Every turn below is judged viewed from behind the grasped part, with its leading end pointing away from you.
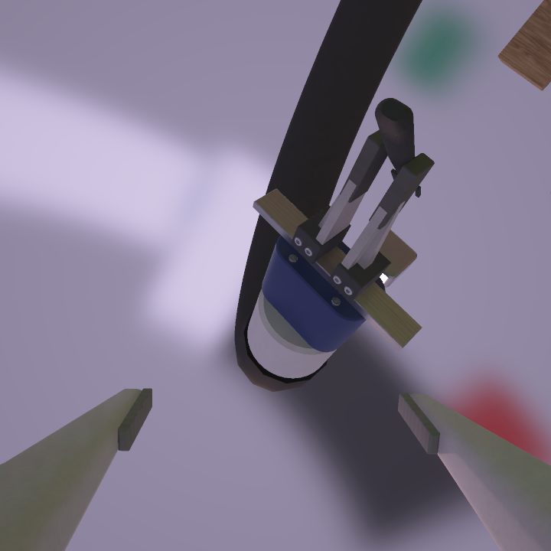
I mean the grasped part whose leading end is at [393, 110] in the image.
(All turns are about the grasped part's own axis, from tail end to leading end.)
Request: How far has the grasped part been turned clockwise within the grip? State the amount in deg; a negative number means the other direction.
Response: 7
